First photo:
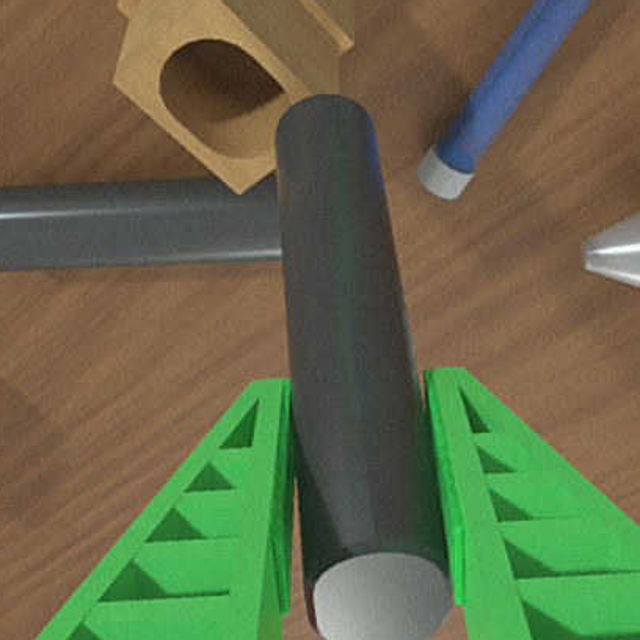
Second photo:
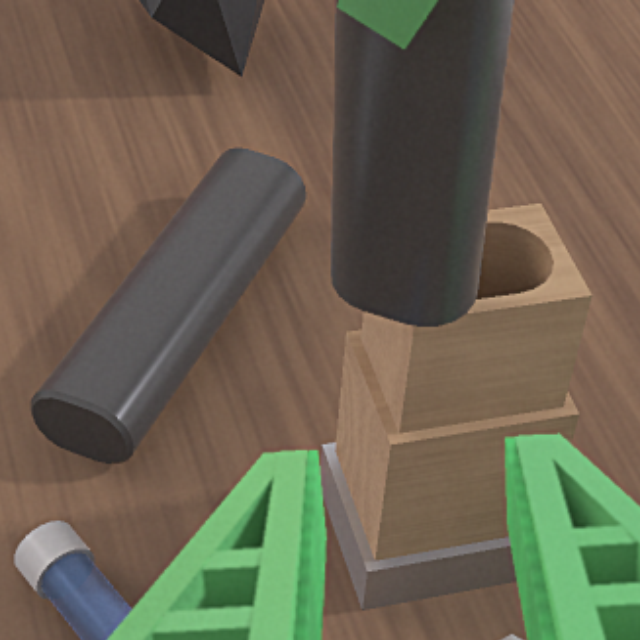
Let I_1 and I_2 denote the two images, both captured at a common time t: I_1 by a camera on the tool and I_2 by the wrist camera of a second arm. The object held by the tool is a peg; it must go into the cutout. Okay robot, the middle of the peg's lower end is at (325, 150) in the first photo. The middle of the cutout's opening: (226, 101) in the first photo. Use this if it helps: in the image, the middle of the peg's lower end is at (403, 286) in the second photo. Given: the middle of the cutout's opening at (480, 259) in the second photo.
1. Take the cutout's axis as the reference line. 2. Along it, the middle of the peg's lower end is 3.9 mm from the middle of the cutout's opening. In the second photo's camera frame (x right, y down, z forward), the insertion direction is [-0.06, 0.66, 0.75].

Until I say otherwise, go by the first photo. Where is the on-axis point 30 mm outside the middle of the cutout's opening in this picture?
(211, 218)
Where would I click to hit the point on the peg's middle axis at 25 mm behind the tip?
(337, 252)
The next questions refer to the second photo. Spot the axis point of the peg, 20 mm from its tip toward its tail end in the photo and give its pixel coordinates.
(411, 182)
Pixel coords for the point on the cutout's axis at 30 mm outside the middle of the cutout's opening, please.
(509, 95)
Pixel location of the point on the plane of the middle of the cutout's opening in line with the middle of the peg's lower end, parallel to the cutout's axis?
(401, 305)
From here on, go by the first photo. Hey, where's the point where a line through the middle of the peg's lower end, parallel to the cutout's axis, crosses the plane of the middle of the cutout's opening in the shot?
(325, 136)
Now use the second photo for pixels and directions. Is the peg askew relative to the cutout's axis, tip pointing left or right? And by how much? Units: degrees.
2° right
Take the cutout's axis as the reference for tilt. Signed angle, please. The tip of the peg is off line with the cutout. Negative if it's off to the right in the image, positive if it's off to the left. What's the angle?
-2°
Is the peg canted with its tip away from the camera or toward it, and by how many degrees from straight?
Tip away from the camera, 4°
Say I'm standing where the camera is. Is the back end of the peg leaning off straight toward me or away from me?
Toward
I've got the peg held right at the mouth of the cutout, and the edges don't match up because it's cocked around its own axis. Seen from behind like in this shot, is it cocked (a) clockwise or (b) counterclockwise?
a
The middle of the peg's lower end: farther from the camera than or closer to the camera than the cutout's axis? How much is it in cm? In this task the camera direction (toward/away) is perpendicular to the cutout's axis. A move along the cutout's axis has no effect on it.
1.29 cm closer
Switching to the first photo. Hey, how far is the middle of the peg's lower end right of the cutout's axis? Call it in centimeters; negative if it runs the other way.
+1.61
